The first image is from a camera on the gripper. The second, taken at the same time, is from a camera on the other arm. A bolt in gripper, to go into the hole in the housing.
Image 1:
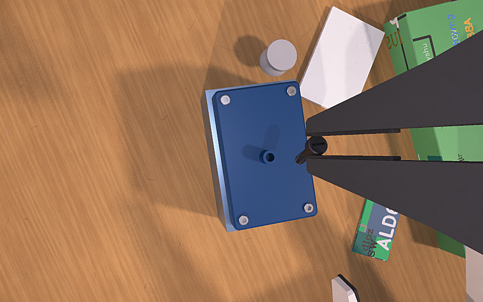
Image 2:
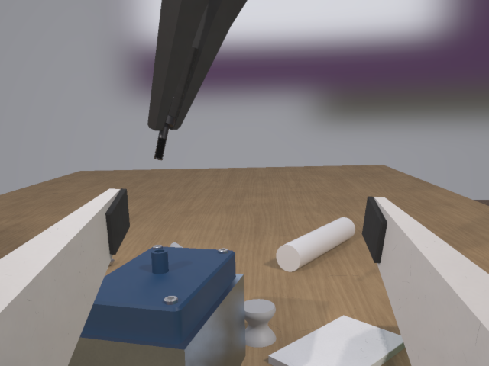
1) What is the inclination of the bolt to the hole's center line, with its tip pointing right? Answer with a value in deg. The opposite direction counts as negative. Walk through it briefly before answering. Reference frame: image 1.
Tip at (299, 160)
10 mm back along its center line: (308, 152)
If it were straight, that would be at (307, 161)
The difference has a component of 1.6 px right
At about 2.47 px/mm, that's 1.6 / 2.47 = 0.6 mm
Its tail end leans asin(0.6 / 10) = 3° that way, so its tip points left
So: -3

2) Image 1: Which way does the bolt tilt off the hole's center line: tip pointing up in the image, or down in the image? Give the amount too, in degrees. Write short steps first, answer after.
Tip at (299, 160)
10 mm back along its center line: (308, 152)
If it were straight, that would be at (307, 161)
The difference has a component of 8.5 px up in the image
At about 2.58 px/mm, that's 8.5 / 2.58 = 3.3 mm
Its tail end leans asin(3.3 / 10) = 19° that way, so its tip points down in the image
So: 19 degrees down
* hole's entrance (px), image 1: (270, 157)
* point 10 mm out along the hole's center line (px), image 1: (275, 157)
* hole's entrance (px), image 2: (159, 251)
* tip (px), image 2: (158, 159)
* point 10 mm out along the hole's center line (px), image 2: (158, 229)
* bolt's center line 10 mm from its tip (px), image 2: (162, 137)
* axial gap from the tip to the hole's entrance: 41.7 mm
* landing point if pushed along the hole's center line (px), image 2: (162, 251)
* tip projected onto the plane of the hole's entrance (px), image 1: (274, 157)
